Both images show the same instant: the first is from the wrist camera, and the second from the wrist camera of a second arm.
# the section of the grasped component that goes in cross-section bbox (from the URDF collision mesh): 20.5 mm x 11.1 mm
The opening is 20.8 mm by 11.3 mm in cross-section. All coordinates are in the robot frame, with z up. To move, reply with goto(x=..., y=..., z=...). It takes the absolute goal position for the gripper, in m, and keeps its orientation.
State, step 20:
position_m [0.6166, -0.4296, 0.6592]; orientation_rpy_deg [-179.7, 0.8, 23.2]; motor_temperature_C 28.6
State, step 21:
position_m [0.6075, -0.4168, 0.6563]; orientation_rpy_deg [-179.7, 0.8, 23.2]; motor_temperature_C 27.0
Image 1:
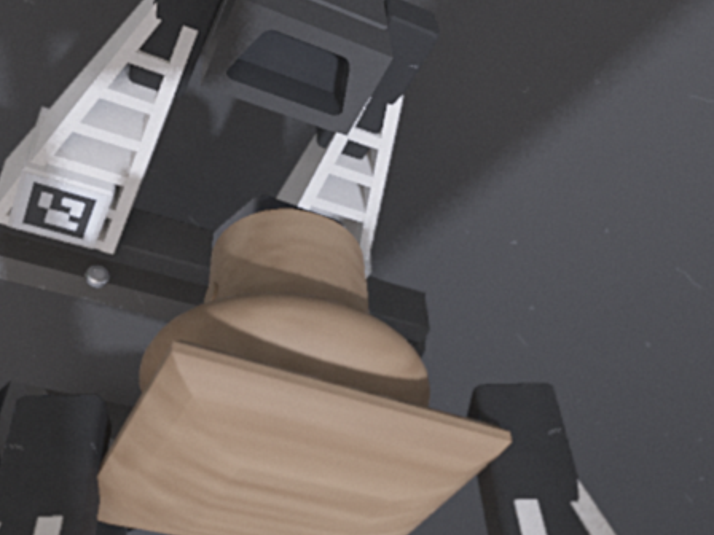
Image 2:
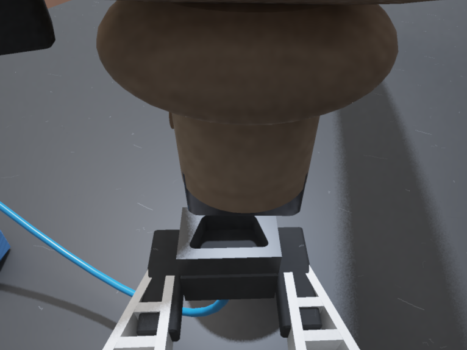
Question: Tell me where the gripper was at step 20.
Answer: [0.6166, -0.4296, 0.6592]
